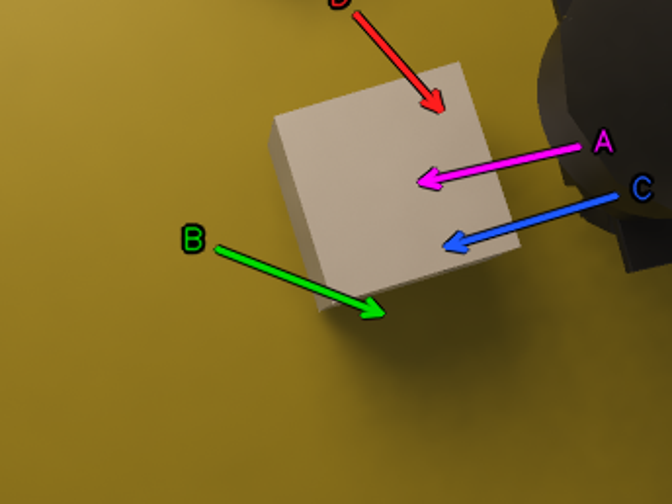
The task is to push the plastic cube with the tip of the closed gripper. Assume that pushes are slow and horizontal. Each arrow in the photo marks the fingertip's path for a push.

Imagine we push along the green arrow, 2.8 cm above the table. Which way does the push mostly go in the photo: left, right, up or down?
right

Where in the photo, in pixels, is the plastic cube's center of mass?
(385, 192)

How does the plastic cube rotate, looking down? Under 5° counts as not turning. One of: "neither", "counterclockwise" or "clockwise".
counterclockwise
